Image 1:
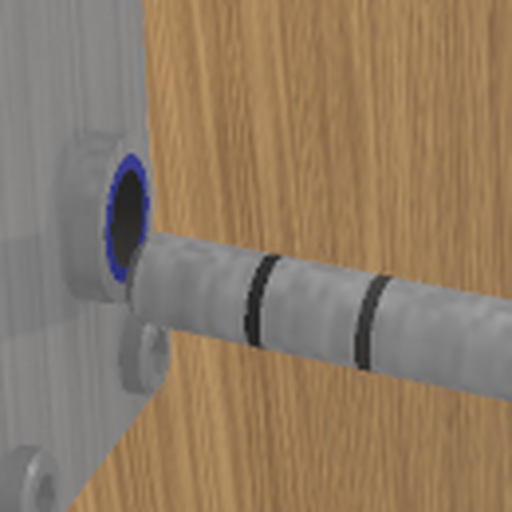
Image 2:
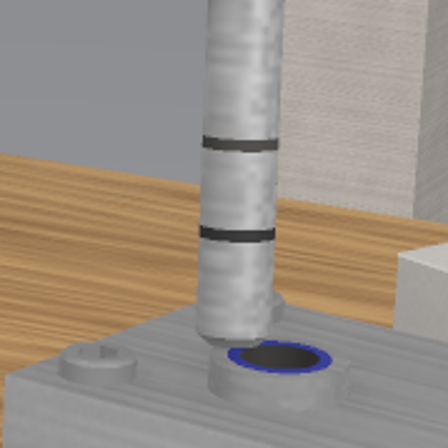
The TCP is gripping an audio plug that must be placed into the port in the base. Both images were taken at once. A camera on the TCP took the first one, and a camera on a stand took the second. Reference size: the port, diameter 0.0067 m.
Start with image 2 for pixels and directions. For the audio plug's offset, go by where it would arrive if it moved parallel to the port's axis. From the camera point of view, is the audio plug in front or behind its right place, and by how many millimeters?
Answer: Behind, 1.8 mm

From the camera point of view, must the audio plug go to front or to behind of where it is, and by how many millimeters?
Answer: To front, 1.8 mm

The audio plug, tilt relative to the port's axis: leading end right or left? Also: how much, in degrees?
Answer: 1° right

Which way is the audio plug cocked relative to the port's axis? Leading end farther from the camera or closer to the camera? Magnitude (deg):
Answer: 7° closer

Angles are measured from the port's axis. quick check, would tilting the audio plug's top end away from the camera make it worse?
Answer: yes
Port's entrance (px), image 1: [127, 218]
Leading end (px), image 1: [138, 274]
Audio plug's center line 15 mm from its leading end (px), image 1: [348, 317]
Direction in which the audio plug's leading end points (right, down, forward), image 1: [-0.87, -0.20, 0.45]
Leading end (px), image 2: [232, 343]
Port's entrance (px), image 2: [279, 357]
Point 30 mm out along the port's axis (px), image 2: [302, 2]
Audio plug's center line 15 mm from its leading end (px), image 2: [239, 165]
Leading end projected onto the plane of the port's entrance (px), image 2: [232, 347]
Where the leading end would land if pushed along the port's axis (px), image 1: [132, 274]
